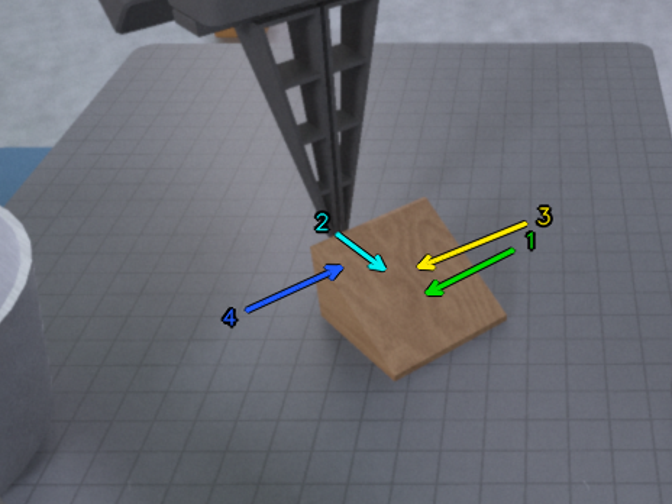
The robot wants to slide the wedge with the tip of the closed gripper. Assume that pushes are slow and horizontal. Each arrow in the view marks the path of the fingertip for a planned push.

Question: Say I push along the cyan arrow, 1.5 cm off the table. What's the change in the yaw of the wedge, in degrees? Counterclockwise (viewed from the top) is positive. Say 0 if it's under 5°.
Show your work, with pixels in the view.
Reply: The push goes from [337, 234] to [383, 268].
In the view, it goes mostly right.
The center of mass is at [400, 286]. Projected to the push's height, it's at [400, 281].
The push's line passes through the center of mass.
Pushing right, through the center of mass, slides it with almost no turn.
Answer: 0
